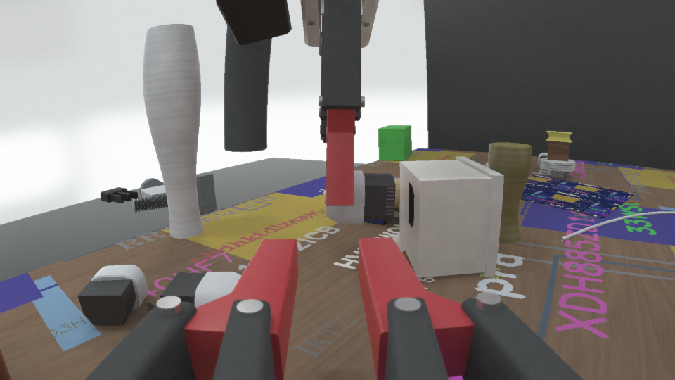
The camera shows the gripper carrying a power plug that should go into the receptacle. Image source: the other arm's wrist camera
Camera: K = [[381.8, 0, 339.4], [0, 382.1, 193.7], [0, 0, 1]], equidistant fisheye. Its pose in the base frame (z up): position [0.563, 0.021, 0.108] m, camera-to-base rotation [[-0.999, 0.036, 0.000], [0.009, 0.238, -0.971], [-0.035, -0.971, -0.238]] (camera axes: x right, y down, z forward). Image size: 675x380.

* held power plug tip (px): [392, 197]
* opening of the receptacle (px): [411, 205]
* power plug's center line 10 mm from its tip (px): [371, 197]
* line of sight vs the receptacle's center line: 79°
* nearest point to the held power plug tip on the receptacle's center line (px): [392, 206]
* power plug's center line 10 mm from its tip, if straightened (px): [371, 198]
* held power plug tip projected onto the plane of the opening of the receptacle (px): [411, 196]
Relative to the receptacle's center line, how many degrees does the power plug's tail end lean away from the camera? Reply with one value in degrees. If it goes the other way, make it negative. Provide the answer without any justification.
-2
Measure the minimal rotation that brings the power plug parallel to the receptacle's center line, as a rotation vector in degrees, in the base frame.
[0, 3, -1]
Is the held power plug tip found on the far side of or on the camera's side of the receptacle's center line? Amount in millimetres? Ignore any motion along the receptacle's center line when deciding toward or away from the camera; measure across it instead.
Hard to tell from this view: somewhere between 7 mm to the camera's side and 4 mm to the far side. I'd look again from closer, or from another side.
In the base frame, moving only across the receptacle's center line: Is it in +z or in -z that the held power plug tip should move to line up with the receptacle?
-z
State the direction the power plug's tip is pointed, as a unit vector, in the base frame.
[-1.00, -0.03, -0.05]
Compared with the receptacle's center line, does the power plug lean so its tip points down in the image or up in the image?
down
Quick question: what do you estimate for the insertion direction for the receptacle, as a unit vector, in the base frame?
[-1.00, 0.00, 0.00]
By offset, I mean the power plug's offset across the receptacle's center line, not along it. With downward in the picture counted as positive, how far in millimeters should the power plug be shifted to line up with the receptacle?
+4 mm
